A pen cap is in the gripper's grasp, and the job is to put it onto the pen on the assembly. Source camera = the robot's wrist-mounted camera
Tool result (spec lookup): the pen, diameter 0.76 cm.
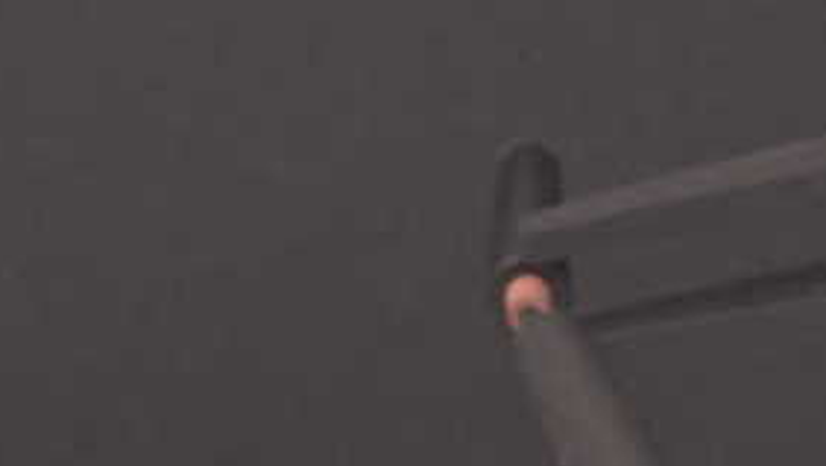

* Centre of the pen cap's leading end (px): (550, 344)
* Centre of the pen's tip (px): (528, 327)
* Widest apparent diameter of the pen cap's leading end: 80 px
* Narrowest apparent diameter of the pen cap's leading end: 67 px
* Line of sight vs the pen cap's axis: 33°
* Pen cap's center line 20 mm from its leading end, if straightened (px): (552, 405)
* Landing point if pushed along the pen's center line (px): (548, 314)
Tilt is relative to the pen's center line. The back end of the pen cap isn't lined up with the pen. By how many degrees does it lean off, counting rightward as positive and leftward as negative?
+14°
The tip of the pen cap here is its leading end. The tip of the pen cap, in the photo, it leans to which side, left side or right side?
left
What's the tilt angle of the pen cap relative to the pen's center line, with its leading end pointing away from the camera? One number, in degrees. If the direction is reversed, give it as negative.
-5
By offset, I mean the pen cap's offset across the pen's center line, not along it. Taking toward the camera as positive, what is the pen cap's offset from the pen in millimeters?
2.2 mm
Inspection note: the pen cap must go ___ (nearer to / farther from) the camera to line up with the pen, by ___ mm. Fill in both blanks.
Farther from, 2.2 mm
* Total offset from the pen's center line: 4.0 mm
